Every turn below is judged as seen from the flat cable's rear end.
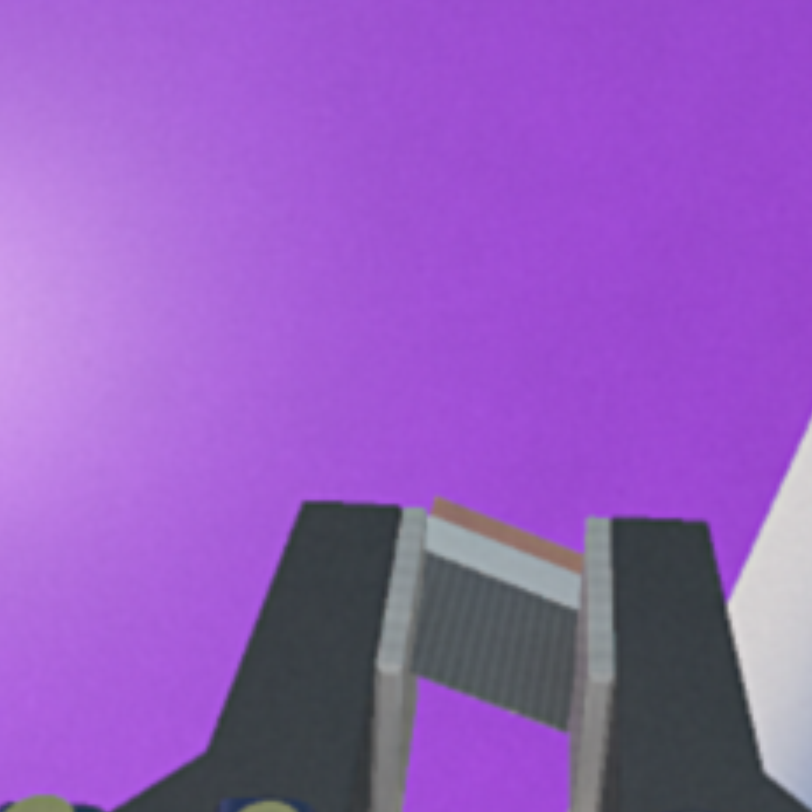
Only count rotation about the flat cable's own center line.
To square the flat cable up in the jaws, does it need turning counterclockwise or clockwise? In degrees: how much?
19° counterclockwise
